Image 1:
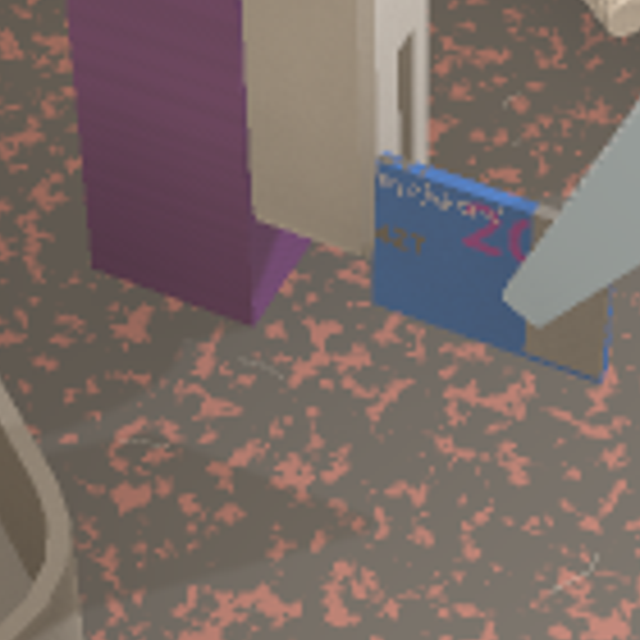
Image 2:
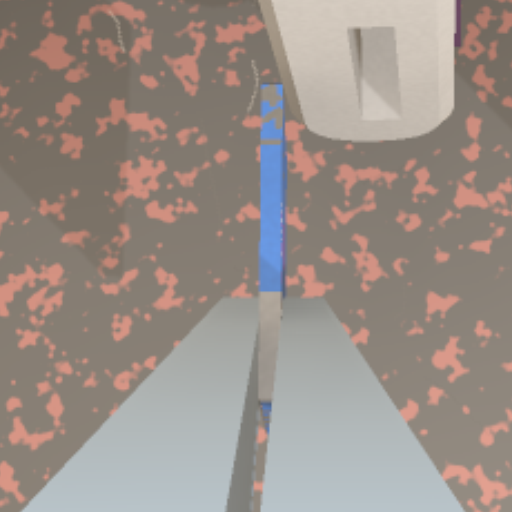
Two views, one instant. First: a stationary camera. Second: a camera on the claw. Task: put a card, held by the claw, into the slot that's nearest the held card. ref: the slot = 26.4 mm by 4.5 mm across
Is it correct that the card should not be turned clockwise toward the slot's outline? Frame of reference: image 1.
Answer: Yes
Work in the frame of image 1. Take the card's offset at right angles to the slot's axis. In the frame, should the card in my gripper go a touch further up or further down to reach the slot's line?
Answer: up
